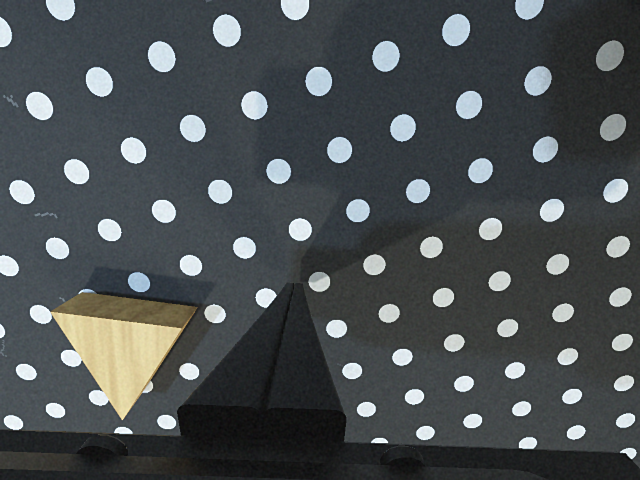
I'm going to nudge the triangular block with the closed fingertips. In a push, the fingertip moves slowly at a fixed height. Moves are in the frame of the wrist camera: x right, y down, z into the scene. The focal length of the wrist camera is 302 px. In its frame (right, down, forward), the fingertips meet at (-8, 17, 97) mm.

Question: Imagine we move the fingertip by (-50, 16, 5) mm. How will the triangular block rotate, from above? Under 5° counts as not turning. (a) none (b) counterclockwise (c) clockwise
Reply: b
